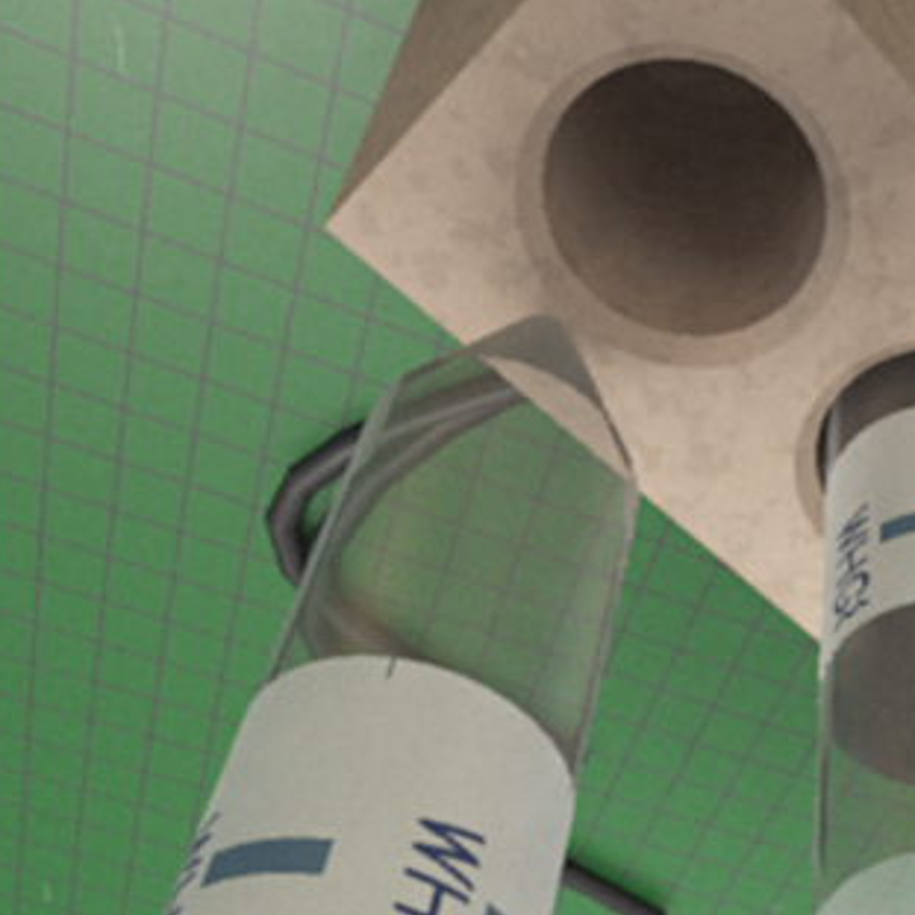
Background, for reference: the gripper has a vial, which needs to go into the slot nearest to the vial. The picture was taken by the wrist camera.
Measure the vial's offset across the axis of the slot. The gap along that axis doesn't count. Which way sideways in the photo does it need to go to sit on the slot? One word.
right
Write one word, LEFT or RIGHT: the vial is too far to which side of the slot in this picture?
LEFT
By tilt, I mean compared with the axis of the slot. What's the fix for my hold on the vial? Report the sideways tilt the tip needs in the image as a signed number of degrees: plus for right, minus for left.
-2°
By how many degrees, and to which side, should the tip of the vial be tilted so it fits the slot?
2° to the left
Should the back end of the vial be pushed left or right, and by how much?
Right, 2°
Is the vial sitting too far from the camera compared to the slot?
Yes
